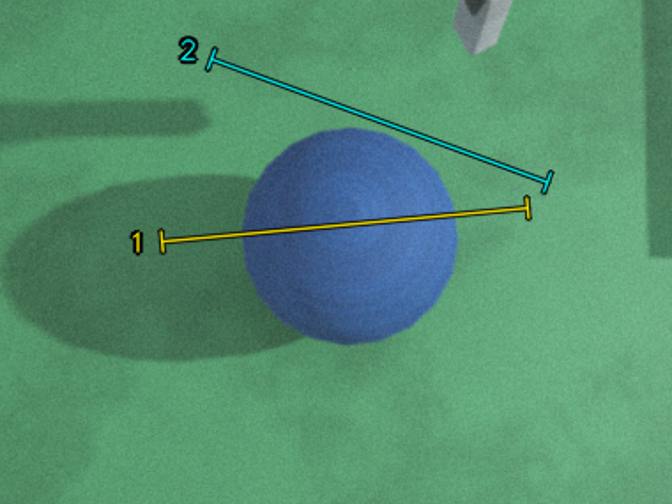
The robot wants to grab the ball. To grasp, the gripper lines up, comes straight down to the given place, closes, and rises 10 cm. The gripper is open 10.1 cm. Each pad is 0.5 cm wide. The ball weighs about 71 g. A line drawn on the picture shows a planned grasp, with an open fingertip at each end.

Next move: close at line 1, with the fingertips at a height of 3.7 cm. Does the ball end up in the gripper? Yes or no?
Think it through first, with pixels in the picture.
Open fingertips: [162, 241] and [527, 208]
Way in: clear.
The fingers overlap it by 2.3 cm from their tips.
Width at the pads: 5.7 cm
Once gripped, the pads press on it about 10° from head-on.
Weight: about 71 g
Center of mass: [350, 238], 0.3 cm horizontally from the middle of where it's gripped
The pads can hold that.
Answer: Yes
